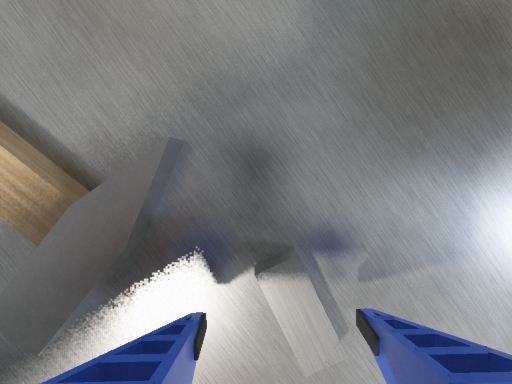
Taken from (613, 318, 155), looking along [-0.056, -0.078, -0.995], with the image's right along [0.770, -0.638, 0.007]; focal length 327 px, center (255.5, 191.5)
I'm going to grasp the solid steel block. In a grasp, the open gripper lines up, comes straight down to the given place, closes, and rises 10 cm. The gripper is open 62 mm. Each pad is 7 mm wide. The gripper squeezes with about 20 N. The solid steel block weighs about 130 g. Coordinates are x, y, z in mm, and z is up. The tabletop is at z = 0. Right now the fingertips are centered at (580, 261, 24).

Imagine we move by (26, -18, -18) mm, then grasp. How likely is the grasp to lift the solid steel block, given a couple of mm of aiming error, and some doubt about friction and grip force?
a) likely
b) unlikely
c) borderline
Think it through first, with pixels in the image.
Open fingertips: (278, 296) and (409, 293)
Their height above the table: 6 mm
Way in: a finger hits the solid steel block at (279, 310).
Answer: b
